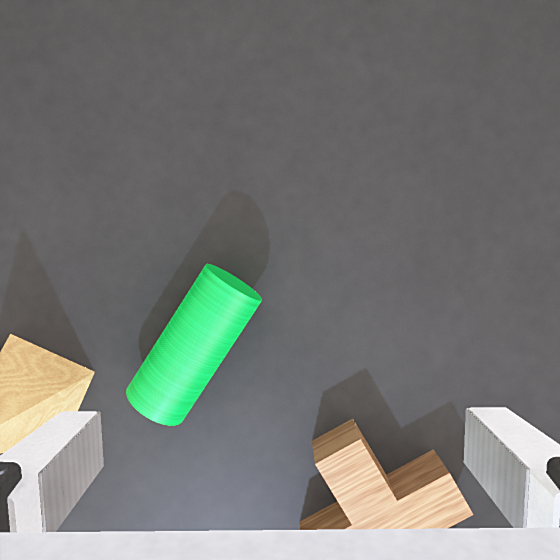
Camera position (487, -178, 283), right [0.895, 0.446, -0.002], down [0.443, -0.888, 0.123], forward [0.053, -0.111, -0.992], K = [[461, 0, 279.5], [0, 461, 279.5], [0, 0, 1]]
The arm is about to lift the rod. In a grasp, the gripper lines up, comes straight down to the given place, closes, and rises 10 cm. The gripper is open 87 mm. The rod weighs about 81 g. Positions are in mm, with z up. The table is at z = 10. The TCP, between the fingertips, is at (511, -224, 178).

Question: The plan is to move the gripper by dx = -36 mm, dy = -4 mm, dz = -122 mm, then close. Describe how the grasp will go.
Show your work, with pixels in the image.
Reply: Open fingertips: (127, 302) and (301, 300)
Their height above the table: 45 mm
Way in: clear.
Between the pads: nothing. They close 8 mm short of it.
Answer: The fingers miss it, and close on air.

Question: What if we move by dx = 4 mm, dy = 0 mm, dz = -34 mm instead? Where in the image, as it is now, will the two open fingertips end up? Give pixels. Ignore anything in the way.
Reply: (154, 392) and (432, 389)

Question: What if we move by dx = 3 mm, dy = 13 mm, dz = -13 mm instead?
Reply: (151, 378) and (478, 374)
